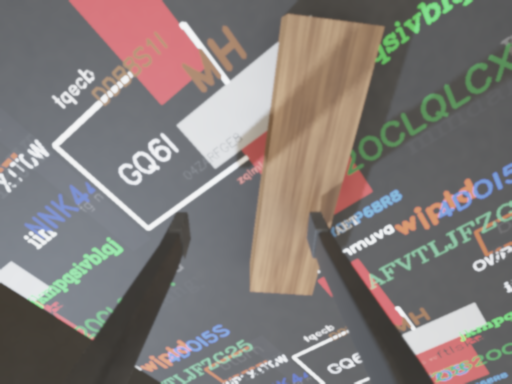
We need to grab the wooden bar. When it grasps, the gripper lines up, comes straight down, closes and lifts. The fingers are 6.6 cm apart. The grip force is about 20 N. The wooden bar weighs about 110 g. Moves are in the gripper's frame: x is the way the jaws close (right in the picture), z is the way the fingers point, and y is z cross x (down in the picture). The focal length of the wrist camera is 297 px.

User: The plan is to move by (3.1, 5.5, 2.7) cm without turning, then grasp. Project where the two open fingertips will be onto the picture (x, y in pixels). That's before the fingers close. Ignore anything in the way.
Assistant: (246, 267) and (336, 266)

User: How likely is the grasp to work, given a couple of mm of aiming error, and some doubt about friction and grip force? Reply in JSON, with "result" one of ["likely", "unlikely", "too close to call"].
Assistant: {"result": "likely"}

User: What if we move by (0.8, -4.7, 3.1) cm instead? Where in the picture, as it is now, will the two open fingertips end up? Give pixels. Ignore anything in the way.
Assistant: (205, 127) and (319, 127)

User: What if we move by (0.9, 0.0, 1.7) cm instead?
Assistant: (208, 210) and (316, 209)

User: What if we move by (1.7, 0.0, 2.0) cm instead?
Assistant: (222, 207) and (328, 206)
